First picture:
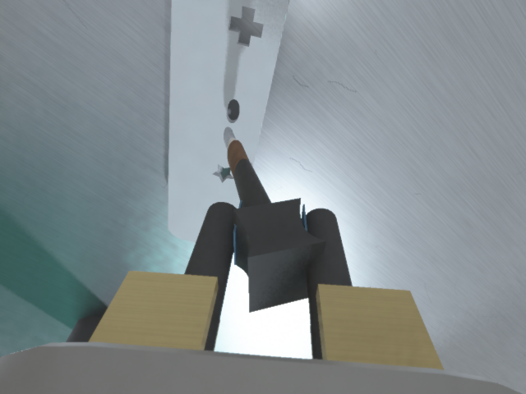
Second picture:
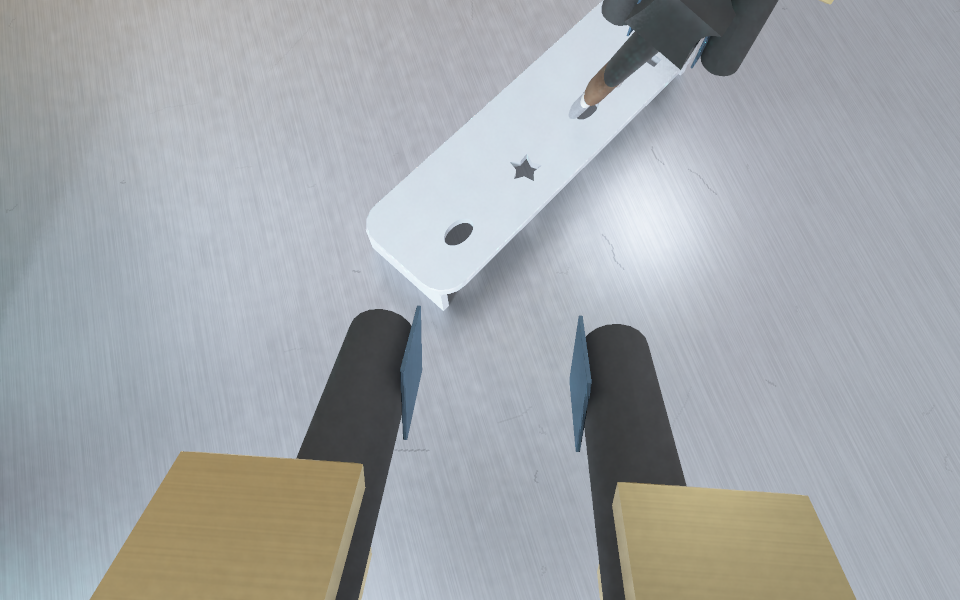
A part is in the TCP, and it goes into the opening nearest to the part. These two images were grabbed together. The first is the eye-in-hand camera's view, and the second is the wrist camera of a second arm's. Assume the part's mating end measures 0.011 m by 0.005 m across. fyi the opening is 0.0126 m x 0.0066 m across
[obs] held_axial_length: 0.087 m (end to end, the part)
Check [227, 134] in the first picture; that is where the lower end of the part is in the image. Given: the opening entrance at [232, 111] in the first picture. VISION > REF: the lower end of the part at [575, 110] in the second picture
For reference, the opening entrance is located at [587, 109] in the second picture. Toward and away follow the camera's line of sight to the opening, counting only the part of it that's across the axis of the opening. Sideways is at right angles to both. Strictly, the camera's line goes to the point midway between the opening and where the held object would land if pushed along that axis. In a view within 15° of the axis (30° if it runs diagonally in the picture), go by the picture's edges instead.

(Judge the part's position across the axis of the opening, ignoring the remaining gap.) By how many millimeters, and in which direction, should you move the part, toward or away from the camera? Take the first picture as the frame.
9 mm toward the camera

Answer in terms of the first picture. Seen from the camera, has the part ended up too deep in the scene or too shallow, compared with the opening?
Too deep

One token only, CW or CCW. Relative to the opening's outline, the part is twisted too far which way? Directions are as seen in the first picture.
CCW

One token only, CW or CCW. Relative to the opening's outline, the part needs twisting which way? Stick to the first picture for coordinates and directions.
CW

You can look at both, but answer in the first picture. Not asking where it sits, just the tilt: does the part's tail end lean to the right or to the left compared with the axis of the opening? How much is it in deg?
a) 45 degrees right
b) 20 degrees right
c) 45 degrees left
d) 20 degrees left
b

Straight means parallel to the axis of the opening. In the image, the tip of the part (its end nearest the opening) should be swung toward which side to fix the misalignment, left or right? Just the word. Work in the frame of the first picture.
right
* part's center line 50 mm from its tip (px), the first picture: [252, 198]
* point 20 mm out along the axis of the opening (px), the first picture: [225, 128]
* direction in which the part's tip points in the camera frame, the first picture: [-0.27, -0.62, 0.73]
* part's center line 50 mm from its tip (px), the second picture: [640, 46]
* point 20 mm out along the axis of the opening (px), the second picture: [595, 75]
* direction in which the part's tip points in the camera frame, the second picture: [-0.27, 0.11, 0.96]
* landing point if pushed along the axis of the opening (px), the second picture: [572, 122]
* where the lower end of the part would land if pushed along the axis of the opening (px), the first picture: [230, 128]

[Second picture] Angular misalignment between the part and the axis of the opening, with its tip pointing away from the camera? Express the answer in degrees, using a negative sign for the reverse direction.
9

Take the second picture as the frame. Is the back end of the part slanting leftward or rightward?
It slants rightward.

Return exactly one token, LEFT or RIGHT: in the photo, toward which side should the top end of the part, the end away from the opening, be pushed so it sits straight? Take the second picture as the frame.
LEFT
